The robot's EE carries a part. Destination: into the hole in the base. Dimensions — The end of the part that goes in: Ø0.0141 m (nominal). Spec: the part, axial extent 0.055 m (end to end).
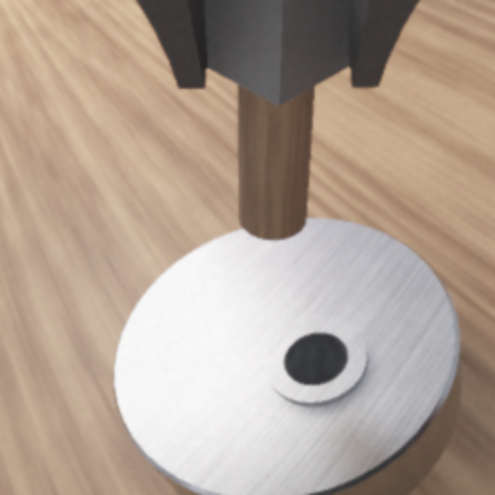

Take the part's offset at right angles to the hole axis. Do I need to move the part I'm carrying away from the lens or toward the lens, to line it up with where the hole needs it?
I need to move it toward the lens.
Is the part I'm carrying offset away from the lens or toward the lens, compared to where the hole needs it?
It's offset away from the lens.
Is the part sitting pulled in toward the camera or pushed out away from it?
Pushed out away from the camera, 3 mm.
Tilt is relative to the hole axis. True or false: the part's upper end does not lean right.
false
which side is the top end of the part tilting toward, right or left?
right
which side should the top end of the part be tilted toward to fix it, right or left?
left
